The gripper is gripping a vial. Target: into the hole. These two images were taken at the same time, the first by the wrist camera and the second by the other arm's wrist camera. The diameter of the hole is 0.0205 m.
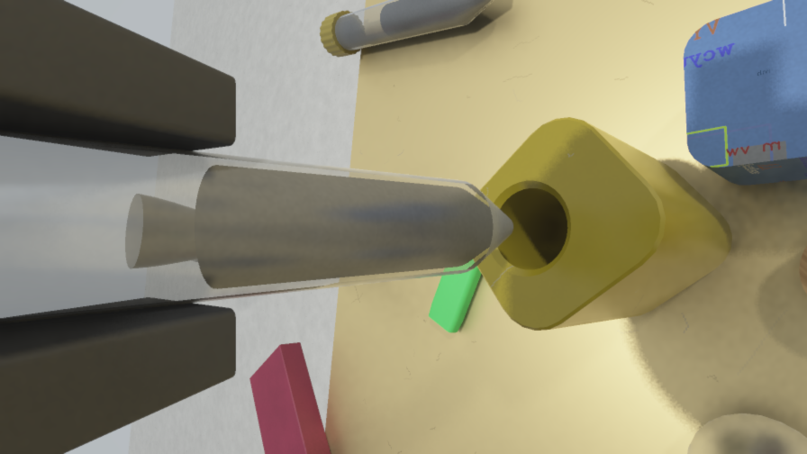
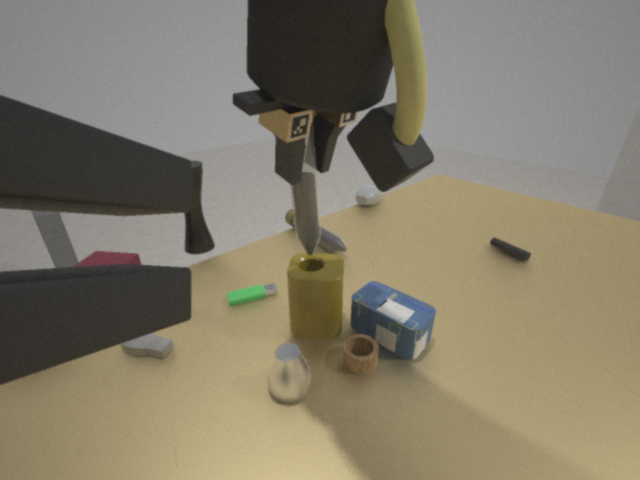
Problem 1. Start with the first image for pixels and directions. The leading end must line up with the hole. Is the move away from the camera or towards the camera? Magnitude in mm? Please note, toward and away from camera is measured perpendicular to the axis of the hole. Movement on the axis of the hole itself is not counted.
0 mm
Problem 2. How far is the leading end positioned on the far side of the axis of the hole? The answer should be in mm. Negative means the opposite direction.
0
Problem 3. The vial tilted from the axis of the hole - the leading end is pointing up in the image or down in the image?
Up
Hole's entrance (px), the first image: (525, 228)
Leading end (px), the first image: (504, 226)
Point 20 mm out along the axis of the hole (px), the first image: (474, 221)
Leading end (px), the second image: (310, 254)
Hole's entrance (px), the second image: (310, 263)
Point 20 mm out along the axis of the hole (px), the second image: (310, 241)
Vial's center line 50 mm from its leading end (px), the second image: (305, 196)
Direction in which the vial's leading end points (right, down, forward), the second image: [0.06, 0.86, 0.50]
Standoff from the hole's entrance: 9 mm
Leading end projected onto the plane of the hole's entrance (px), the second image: (310, 263)
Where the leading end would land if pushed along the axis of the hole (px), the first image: (524, 229)
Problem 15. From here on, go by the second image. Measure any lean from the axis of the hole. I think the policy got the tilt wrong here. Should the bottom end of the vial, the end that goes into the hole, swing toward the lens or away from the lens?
toward
